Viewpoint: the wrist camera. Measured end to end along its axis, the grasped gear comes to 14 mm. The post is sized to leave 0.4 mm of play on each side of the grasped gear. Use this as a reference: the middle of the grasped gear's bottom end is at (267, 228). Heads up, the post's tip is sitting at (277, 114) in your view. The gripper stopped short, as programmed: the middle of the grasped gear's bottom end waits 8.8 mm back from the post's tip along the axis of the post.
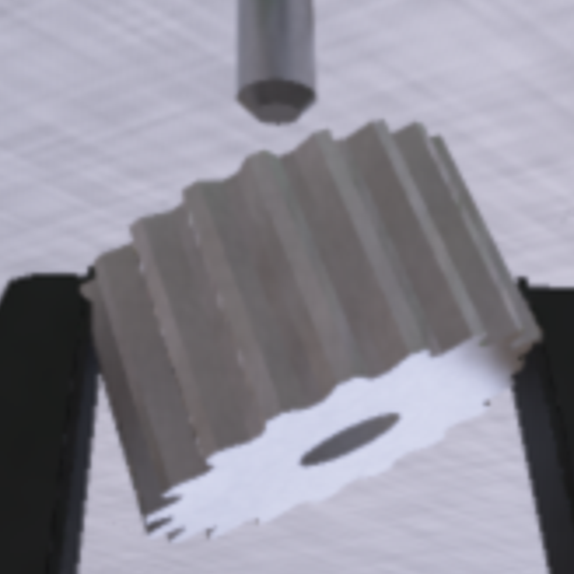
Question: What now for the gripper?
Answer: Tilt the grasped gear's back end 21.9 degrees left, pivoting on its leading end. Move the grasped gear 1 mm right and 1 mm away from the camera. Then guide it straight on.
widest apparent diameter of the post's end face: 48 px
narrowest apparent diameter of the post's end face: 21 px
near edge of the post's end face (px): (277, 103)
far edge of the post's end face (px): (277, 125)
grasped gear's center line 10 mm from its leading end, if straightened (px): (268, 387)
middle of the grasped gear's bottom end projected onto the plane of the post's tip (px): (266, 107)
